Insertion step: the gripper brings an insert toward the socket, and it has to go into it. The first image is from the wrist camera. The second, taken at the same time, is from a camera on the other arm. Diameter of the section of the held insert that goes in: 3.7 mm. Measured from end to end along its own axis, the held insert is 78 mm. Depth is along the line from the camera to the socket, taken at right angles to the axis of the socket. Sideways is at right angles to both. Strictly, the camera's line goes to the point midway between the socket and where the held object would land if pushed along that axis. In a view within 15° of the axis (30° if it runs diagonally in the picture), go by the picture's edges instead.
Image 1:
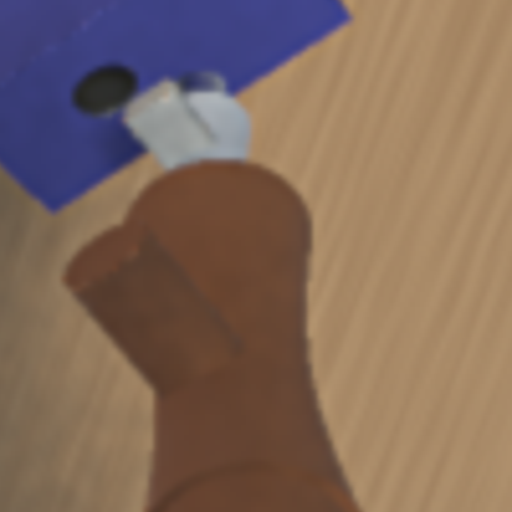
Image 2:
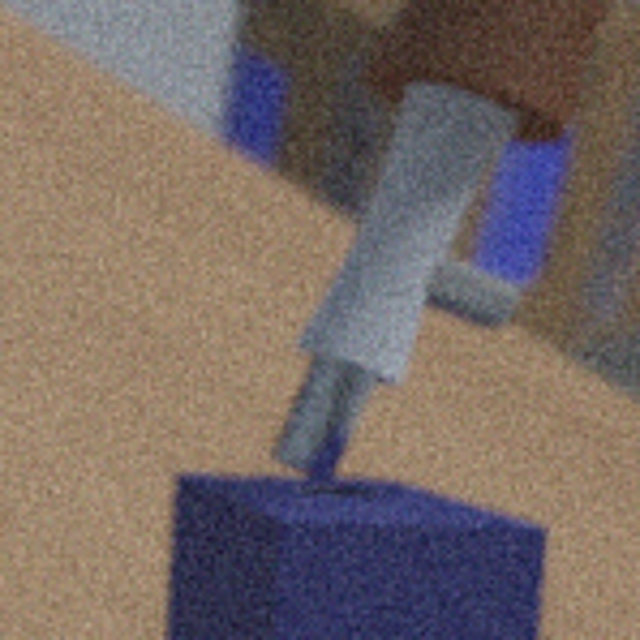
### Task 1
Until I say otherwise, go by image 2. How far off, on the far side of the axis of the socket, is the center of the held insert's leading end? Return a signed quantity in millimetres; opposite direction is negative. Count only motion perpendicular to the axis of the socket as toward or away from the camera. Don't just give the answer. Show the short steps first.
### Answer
Image 2: tip at [299, 469], socket at [338, 491]
Image 1: tip at [197, 94], socket at [105, 90]
Let g be the gap along the axis, d the offset away from image 2's camera, and s the offset to the right in image 2
s ≈ -2.1 mm
In image 2 it looks 1.1 mm out along the axis: 1.0 g + 0.1 d = 1.1
In image 1 it looks 5.3 mm across the axis (right is positive): -1.0 d + 0.04 s = 5.3
Solving: g = 1.6 mm, d = -5.4 mm
So: -5.4
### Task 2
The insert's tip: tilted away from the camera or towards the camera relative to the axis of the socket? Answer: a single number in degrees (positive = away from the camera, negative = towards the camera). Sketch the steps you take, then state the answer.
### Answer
If it were straight, the insert would be seen about 85° from end-on
It's seen about 94° from end-on
Its tail end leans 94 - 85 = 9° away from the camera, so its tip points towards the camera
So: -9
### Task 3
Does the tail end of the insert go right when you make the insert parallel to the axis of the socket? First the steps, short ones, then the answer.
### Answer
Tip at [299, 469]
20 mm back along its center line: [451, 130]
If it were straight, that would be at [323, 100]
The difference has a component of 131.0 px right
At about 19.88 px/mm, that's 131.0 / 19.88 = 6.6 mm
Its tail end leans asin(6.6 / 20) = 19° that way, so its tip points left
So: No
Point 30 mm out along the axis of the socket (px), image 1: [244, 396]
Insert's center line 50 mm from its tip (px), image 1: [245, 489]
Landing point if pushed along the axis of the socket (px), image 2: [297, 498]
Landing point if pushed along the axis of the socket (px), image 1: [190, 79]
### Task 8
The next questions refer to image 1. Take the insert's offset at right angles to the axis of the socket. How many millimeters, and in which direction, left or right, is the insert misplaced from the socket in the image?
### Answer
5.2 mm, right
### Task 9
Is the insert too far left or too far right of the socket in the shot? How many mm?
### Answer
Right, 5.2 mm
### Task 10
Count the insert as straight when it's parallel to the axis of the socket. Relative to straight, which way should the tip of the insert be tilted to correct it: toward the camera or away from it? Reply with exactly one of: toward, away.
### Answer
toward
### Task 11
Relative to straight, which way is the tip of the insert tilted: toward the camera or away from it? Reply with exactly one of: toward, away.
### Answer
away
